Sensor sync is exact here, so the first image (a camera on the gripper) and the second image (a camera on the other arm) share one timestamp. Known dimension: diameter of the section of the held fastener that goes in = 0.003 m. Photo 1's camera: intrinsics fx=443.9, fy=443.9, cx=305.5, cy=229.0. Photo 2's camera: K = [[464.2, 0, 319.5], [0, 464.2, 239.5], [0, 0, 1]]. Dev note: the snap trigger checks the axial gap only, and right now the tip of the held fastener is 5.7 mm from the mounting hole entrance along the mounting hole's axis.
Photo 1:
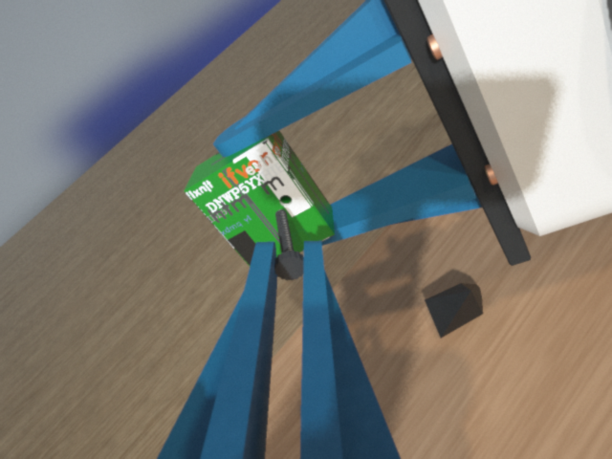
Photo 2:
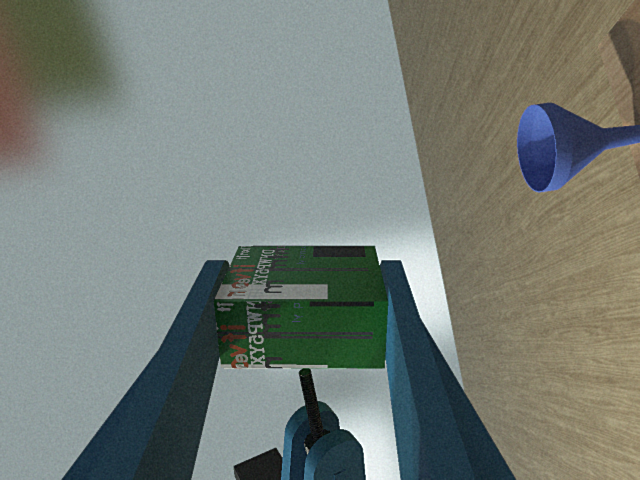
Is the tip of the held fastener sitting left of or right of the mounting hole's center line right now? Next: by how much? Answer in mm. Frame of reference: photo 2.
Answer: Right, 0.1 mm
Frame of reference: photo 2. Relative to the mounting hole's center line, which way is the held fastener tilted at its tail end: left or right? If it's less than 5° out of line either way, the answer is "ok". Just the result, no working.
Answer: Right
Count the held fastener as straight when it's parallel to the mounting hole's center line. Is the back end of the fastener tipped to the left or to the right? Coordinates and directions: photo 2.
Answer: right
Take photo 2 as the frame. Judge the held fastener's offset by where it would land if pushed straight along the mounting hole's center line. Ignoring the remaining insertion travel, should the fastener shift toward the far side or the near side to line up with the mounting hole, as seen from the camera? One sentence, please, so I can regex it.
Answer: It should shift toward the near side.
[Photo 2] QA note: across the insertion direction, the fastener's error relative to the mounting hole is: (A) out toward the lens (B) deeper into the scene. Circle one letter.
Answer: B
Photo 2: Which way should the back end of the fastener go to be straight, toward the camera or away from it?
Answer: Away from the camera, by 5°.
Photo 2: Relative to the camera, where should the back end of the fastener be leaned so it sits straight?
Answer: Away from the camera
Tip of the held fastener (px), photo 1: (280, 213)
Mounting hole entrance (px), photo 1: (285, 200)
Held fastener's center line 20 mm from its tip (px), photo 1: (290, 266)
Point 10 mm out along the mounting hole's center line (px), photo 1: (284, 220)
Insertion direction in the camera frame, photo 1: [0.00, -0.54, 0.84]
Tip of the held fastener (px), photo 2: (304, 371)
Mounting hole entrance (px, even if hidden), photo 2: (303, 353)
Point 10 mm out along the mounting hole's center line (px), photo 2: (304, 391)
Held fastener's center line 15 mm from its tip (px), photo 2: (316, 426)
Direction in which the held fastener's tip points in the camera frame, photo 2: [-0.17, -0.94, -0.30]
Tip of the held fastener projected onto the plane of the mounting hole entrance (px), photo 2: (304, 350)
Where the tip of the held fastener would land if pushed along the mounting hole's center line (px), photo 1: (281, 203)
